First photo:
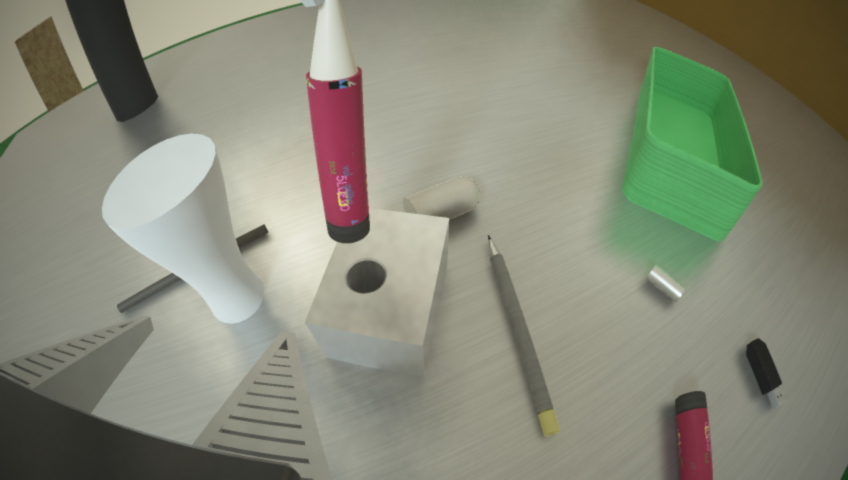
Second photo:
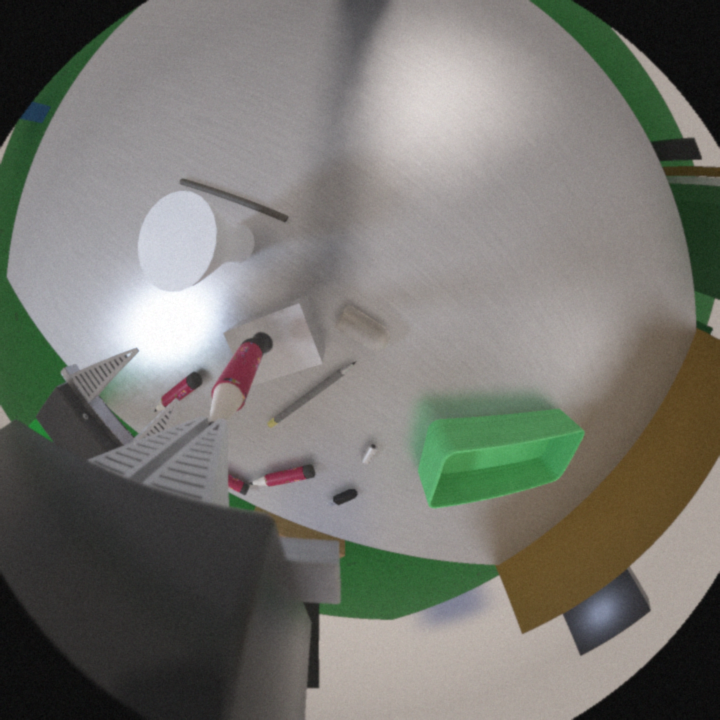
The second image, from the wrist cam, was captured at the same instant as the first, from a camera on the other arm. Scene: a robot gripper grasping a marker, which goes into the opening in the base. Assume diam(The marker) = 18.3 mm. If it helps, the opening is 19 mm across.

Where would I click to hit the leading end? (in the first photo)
(349, 230)
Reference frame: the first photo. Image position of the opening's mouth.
(365, 275)
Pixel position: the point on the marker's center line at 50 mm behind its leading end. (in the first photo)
(337, 123)
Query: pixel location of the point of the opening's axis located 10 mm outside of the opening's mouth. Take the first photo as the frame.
(362, 262)
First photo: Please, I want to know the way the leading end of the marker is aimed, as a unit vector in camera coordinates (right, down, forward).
[-0.04, 0.72, 0.69]
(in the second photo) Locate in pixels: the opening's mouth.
(261, 343)
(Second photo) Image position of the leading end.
(252, 349)
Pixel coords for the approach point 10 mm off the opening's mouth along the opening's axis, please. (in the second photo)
(258, 347)
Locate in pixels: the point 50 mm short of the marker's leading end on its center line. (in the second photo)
(236, 380)
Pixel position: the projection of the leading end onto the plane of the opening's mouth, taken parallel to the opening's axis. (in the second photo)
(263, 337)
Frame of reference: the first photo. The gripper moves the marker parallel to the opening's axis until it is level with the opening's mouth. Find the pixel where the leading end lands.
(359, 268)
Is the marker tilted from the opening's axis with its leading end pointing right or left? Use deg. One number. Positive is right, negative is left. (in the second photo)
-8
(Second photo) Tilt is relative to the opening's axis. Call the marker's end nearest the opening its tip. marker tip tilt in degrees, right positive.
-8
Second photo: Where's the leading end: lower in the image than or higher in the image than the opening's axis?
Higher
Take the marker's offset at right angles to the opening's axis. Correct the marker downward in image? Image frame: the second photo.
Yes
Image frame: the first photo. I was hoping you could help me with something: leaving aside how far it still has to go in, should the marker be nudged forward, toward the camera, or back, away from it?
forward
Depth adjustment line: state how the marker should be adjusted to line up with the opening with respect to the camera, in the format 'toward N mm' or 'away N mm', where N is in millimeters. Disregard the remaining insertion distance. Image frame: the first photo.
toward 4.8 mm
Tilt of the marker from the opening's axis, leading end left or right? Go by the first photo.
Left
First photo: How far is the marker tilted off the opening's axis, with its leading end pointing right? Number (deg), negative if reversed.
-6
